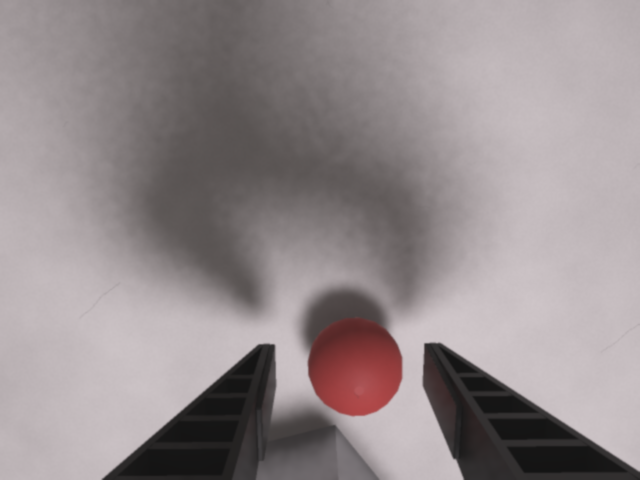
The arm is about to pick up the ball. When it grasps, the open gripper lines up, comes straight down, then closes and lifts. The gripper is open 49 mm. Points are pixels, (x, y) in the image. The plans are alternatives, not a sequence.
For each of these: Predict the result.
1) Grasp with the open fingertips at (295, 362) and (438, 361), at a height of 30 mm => It slips out of the fingers as they lift.
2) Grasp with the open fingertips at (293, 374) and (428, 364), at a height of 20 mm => It's held firmly, and lifts cleanly.
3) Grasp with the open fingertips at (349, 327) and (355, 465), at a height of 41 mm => The fingers miss it, and close on air.
